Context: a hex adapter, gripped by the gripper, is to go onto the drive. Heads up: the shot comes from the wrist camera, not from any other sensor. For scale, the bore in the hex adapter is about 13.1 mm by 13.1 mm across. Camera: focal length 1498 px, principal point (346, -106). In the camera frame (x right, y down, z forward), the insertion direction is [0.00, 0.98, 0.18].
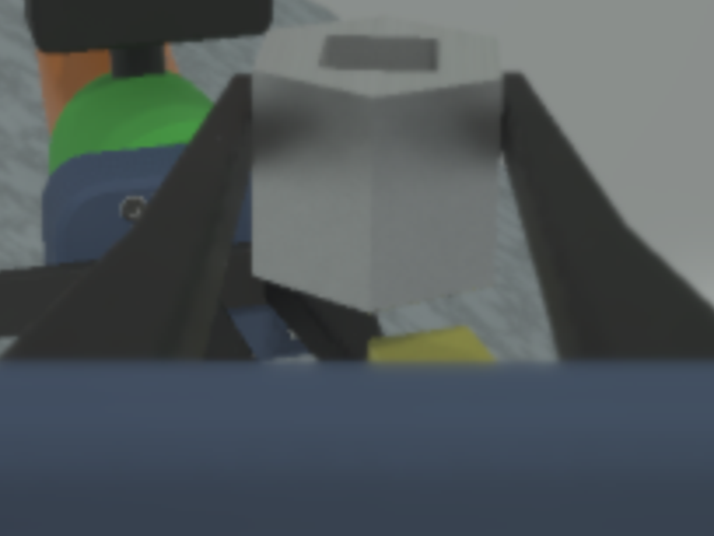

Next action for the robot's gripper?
Twist the hex adapter 21 deg anticlockwise, as seen from its rear end. Shift the hex adapter 7 mm to the right and 1 mm nearer to the camera. Then guide it straight on.
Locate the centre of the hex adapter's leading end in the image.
(375, 252)
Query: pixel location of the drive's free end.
(435, 356)
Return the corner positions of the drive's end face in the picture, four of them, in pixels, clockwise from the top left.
(366, 339), (467, 325), (508, 374), (401, 391)
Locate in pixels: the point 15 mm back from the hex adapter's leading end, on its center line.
(378, 128)
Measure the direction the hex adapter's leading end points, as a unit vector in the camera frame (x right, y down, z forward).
[-0.02, 0.98, 0.19]
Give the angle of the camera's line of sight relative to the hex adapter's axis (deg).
66
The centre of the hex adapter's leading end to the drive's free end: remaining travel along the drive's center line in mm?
12 mm
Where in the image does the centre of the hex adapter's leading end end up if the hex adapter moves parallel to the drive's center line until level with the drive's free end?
(374, 348)
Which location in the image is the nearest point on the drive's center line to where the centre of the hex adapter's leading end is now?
(437, 259)
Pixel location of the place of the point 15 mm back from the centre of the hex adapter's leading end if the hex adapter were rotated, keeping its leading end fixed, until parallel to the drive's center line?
(376, 127)
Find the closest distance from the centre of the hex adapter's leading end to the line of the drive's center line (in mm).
7
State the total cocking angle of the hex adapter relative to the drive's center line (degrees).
1
